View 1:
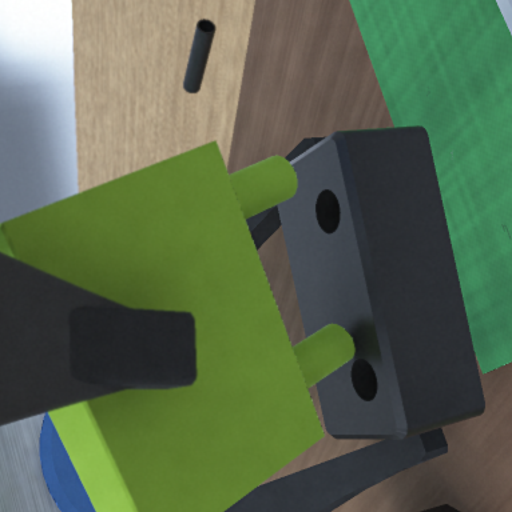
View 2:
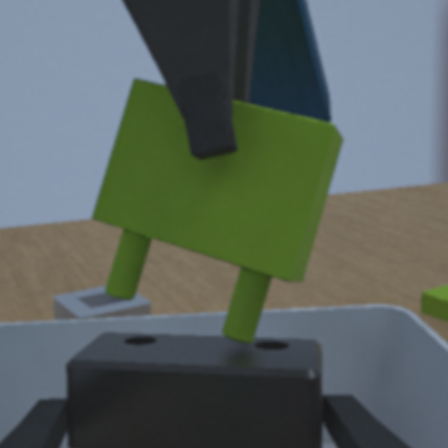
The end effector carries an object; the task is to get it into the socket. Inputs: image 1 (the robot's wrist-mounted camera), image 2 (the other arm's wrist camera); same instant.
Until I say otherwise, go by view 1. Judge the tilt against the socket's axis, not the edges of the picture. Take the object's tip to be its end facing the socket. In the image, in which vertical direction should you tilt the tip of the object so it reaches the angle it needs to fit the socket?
Down
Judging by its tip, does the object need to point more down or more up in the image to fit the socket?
down
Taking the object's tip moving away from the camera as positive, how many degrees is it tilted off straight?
9°
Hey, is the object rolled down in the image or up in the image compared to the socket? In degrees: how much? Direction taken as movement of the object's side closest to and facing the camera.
down, 9°
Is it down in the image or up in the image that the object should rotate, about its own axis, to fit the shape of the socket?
up
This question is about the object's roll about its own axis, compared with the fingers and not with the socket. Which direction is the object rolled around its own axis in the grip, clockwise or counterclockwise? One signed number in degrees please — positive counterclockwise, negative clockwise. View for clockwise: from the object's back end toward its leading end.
-8
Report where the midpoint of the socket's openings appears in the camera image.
[345, 296]
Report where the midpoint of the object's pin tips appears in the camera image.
[313, 261]
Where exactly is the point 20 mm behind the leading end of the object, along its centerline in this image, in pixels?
[223, 311]
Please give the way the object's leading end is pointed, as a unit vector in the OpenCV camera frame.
[0.71, -0.45, 0.54]
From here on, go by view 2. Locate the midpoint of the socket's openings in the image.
[204, 343]
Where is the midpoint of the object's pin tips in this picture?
[175, 317]
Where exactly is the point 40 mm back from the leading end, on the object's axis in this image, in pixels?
[227, 144]
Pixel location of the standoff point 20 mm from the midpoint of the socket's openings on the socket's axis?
[203, 251]
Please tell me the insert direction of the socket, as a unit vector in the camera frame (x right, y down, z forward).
[0.02, 1.00, 0.04]
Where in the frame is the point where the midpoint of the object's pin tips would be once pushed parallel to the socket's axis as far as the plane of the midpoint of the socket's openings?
[176, 341]
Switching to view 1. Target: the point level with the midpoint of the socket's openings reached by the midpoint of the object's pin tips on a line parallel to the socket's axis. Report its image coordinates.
[339, 257]
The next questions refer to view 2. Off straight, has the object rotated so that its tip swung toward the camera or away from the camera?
Toward the camera
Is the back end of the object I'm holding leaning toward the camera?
No.
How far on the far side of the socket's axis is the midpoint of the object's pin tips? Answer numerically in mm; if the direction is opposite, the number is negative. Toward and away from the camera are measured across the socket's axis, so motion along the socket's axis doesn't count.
+1.9
